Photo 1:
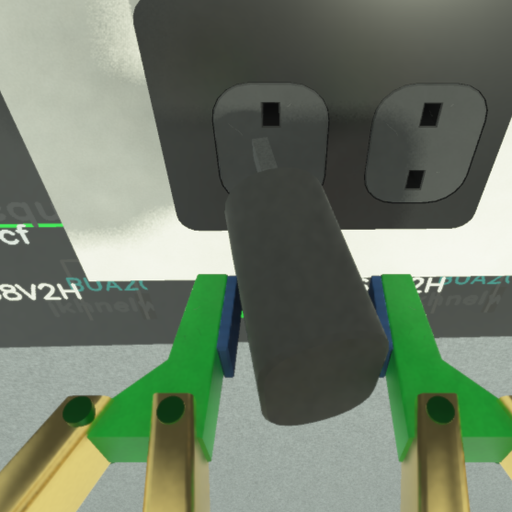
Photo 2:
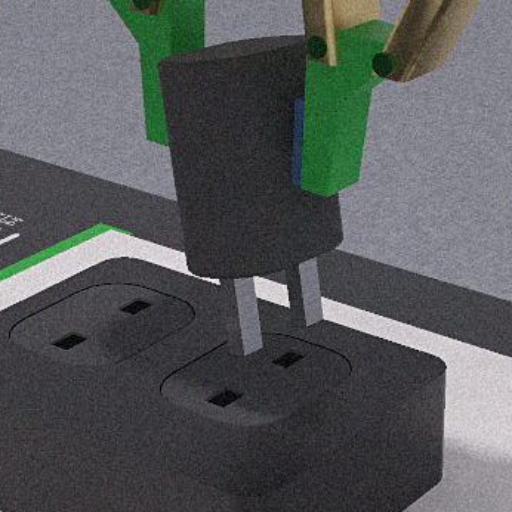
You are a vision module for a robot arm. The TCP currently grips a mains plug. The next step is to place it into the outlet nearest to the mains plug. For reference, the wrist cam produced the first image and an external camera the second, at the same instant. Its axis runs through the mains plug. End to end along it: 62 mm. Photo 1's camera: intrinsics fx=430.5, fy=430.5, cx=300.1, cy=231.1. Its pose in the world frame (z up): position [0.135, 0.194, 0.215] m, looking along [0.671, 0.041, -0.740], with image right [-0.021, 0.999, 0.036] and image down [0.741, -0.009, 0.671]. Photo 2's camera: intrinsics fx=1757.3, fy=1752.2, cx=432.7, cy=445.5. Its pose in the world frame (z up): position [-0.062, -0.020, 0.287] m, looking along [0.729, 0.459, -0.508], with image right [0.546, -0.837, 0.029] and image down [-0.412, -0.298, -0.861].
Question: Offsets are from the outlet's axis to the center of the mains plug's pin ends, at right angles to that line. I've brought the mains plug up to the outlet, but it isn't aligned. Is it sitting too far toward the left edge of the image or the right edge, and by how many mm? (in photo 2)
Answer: The right edge, 4.7 mm
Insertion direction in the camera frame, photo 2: [-0.03, 0.86, 0.51]

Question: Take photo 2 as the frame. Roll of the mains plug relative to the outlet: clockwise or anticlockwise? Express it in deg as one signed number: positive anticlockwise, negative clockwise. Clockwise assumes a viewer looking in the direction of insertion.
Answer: 1.2

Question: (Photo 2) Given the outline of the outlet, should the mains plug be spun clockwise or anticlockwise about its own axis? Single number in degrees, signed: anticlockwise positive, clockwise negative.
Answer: -1.2
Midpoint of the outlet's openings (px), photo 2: (257, 377)
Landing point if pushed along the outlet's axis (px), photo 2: (278, 373)
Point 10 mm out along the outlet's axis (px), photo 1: (271, 169)
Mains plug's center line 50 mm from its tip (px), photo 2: (247, 106)
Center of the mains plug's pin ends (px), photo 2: (278, 338)

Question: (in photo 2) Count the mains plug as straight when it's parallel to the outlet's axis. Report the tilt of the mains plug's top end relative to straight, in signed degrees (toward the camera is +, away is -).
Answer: -11.9°
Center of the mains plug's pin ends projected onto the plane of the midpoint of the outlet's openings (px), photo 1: (263, 162)
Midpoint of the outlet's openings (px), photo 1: (271, 149)
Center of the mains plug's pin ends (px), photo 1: (262, 178)
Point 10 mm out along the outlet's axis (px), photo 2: (256, 336)

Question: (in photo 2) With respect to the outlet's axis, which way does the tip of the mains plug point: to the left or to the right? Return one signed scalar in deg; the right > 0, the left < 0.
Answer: 6.3

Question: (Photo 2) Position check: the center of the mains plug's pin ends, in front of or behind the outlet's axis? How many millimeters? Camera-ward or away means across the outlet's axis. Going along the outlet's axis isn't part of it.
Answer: Behind, 1.5 mm

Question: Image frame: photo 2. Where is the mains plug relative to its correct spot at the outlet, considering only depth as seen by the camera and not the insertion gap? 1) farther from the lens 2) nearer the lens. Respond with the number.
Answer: 1
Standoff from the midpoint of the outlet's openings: 8.6 mm
